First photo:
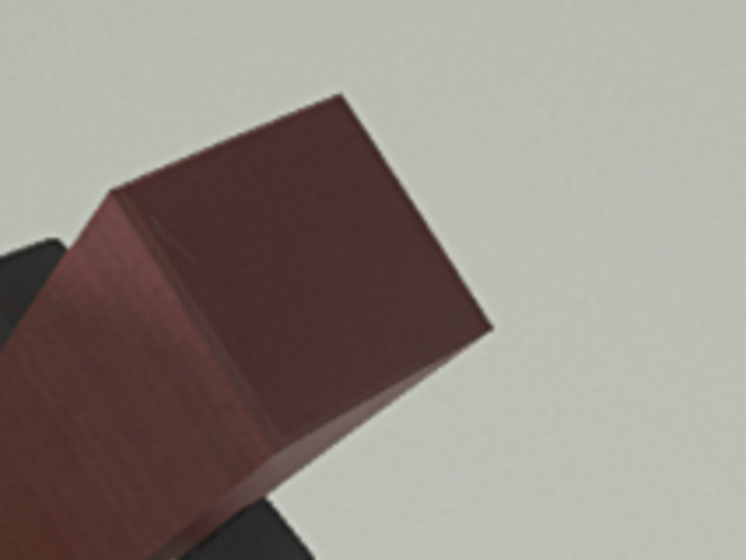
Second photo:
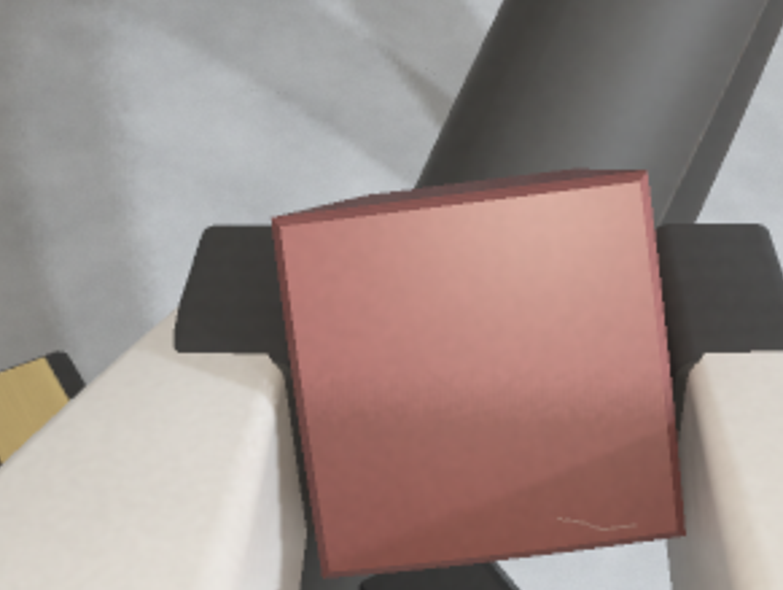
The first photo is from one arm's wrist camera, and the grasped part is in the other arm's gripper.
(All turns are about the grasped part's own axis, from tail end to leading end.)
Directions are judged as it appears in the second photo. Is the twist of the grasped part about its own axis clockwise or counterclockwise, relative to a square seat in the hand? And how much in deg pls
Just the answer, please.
counterclockwise, 7 degrees
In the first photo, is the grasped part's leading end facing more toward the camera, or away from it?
toward
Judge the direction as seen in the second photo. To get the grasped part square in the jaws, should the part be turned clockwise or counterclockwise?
clockwise
